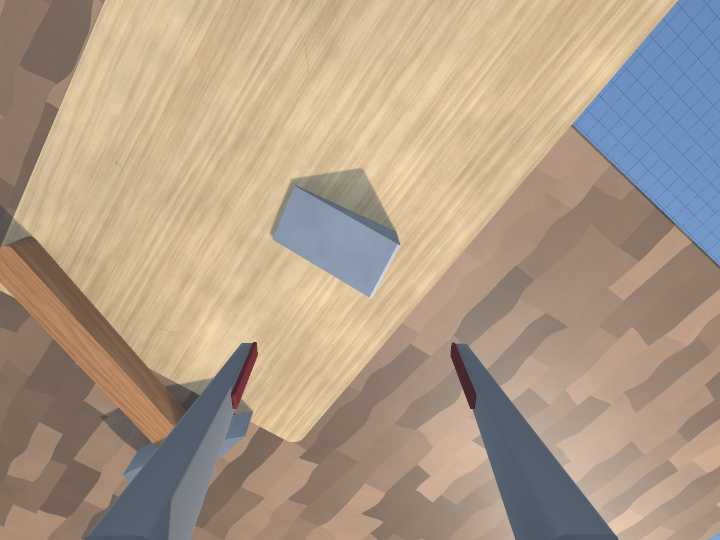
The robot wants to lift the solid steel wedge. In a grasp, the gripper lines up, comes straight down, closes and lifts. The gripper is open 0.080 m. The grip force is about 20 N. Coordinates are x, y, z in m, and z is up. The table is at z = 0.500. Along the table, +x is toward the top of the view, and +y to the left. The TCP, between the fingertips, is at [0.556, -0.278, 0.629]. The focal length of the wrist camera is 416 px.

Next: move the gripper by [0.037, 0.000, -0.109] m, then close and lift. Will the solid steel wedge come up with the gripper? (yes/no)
no

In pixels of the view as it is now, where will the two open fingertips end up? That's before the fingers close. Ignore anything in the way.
[290, 201] and [418, 202]

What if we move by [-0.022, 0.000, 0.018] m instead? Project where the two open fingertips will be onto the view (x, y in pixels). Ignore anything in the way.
[252, 421] and [455, 421]

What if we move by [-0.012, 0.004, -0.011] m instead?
[256, 357] and [434, 357]
